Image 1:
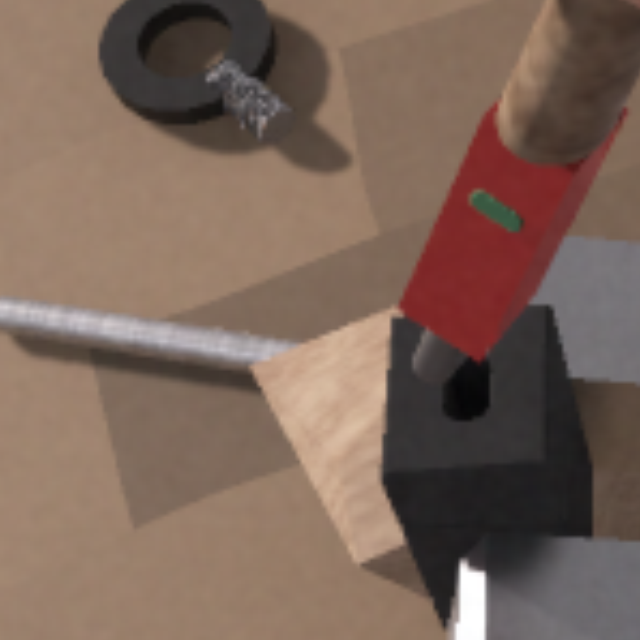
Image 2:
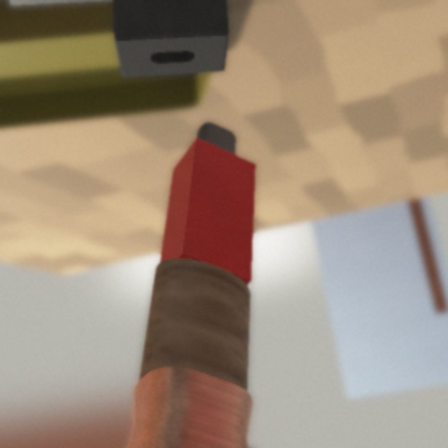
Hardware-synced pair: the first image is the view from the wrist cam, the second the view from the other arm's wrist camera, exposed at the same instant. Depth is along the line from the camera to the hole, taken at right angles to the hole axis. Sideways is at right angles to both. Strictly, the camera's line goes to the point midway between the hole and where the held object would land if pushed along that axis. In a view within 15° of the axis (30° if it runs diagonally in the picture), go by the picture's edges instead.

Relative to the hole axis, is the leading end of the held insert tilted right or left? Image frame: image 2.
right
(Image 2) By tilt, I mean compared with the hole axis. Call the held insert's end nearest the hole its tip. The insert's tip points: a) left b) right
b
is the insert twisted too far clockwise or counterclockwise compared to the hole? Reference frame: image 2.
clockwise
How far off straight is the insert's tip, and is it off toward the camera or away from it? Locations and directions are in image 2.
28°, away from the camera
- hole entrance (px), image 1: [467, 386]
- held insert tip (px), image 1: [439, 361]
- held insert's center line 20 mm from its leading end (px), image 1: [542, 145]
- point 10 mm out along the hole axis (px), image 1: [439, 304]
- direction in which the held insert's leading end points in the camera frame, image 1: [-0.43, 0.62, 0.66]
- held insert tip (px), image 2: [217, 132]
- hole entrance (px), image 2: [172, 57]
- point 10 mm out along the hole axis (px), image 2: [176, 131]
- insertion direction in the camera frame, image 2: [-0.05, -0.95, 0.32]
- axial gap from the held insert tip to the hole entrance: 10.5 mm
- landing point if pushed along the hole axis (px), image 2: [211, 54]
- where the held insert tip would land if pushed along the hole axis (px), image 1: [468, 446]
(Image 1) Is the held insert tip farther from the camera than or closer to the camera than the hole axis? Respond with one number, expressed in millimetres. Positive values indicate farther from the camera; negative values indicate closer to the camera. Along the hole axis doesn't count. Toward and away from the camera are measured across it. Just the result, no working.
-4.8
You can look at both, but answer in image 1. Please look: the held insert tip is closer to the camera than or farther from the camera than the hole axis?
closer
